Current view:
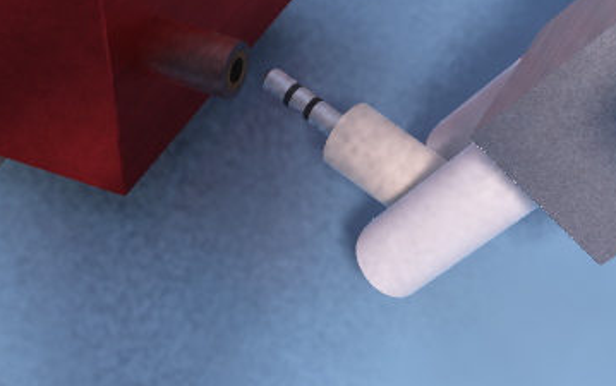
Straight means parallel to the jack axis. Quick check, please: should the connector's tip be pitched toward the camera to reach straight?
Yes
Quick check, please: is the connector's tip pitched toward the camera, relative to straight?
No
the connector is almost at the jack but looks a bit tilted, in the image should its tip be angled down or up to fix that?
its tip should be angled down.
